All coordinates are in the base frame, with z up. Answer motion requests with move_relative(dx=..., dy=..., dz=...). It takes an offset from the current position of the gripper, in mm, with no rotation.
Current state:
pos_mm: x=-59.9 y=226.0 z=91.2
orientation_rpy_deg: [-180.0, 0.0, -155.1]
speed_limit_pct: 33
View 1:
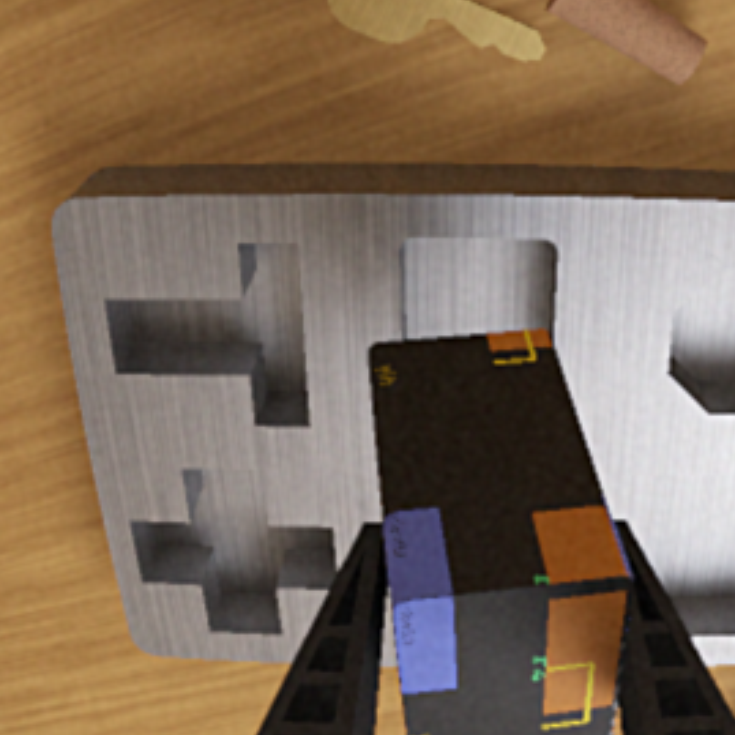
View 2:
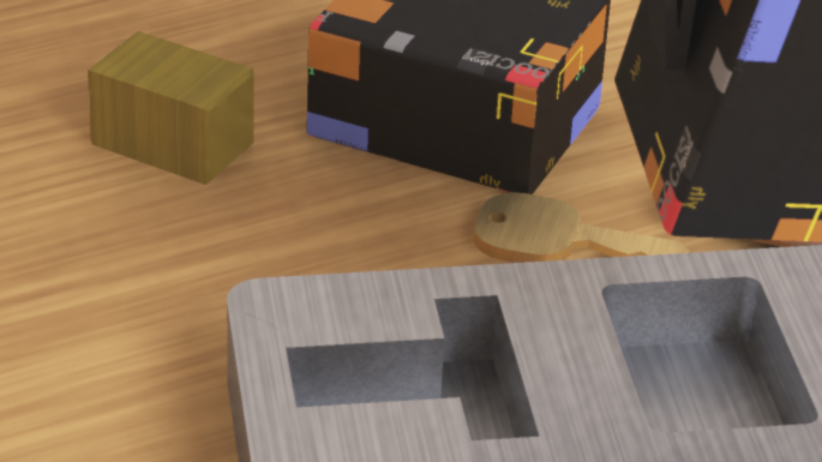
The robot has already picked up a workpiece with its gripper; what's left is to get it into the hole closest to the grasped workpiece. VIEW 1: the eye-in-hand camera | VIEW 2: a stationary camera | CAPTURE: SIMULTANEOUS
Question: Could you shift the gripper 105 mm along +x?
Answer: move_relative(dx=105.0, dy=0.0, dz=0.0)
